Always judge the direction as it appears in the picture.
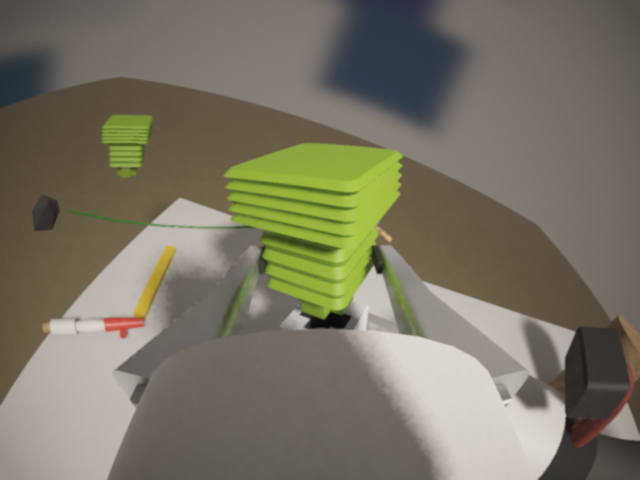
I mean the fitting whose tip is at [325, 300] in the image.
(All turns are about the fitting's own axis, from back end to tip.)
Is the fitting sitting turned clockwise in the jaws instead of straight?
Yes
